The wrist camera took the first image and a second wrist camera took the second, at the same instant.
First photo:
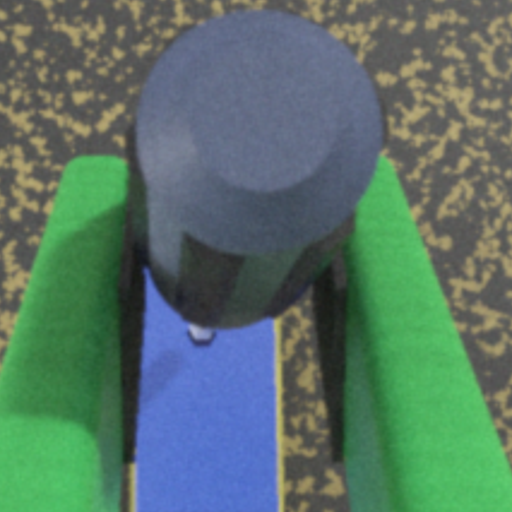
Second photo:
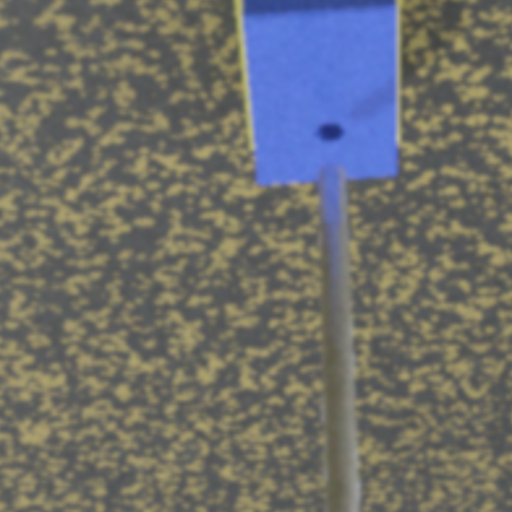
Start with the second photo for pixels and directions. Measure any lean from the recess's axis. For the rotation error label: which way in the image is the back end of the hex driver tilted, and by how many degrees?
Left, 2°

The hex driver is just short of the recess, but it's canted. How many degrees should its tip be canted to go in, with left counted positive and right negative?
+2°

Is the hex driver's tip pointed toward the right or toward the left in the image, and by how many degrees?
Toward the right, 2°

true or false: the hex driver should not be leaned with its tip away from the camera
true

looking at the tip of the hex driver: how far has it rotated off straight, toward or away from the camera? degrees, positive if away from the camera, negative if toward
+3°
